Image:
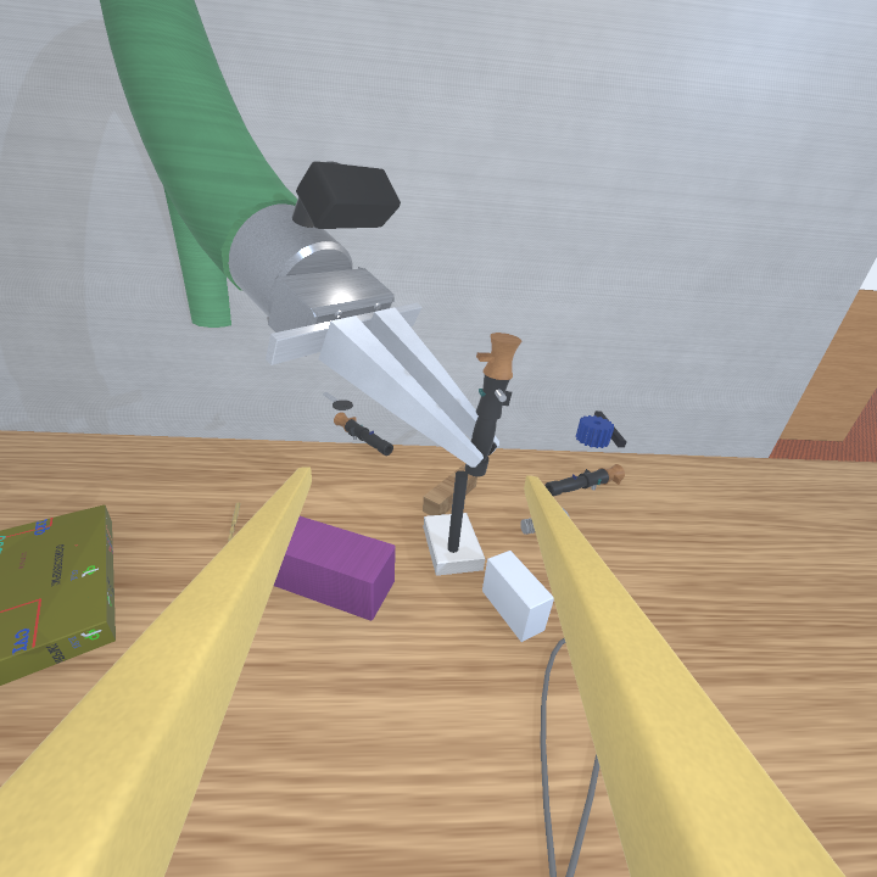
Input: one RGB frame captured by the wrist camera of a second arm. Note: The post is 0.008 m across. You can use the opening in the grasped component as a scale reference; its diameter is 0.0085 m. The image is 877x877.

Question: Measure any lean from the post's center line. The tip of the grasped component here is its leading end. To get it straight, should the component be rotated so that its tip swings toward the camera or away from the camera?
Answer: Toward the camera
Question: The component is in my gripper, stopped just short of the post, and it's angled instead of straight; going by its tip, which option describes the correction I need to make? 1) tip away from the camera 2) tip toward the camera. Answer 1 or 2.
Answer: 2
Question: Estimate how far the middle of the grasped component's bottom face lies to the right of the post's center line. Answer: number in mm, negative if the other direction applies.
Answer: 8.0
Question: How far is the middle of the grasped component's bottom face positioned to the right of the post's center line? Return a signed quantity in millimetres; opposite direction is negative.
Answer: 8.0
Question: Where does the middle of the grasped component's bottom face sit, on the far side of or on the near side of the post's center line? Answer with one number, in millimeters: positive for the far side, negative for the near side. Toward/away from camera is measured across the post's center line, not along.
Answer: -8.0
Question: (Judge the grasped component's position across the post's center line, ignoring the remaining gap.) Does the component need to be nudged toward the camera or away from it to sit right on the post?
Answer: Away from it
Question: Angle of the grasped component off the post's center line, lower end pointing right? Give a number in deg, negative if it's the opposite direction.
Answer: -4
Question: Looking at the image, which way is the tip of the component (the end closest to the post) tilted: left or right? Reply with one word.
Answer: left
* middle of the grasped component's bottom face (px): (475,470)
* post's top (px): (461,474)
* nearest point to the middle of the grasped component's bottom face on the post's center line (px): (463,461)
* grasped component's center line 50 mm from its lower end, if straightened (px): (485,394)
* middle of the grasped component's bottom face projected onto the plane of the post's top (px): (473,482)
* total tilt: 5°
